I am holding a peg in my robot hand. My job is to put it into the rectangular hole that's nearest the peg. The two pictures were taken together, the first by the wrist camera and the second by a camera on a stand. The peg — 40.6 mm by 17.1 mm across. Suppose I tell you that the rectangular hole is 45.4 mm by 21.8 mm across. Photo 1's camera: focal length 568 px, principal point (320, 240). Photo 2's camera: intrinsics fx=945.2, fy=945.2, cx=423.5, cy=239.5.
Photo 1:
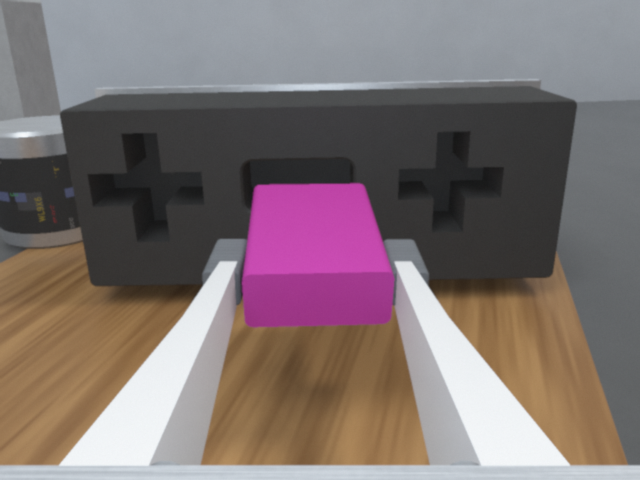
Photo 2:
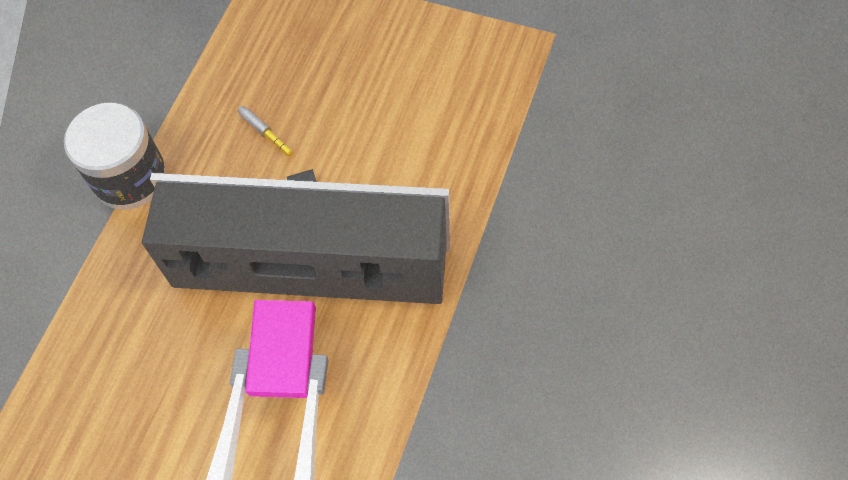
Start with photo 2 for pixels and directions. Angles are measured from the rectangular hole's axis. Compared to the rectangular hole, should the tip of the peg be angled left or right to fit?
Right.

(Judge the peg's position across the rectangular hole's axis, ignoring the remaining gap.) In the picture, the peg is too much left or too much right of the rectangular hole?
Too much right

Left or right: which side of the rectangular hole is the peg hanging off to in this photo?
right

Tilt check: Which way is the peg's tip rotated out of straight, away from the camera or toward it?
The tip is rotated 5.5° toward the camera.

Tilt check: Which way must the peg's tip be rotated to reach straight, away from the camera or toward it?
The tip must be rotated 5.5° away from the camera.

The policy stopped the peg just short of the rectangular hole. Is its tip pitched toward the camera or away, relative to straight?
Its tip is pitched toward the camera.
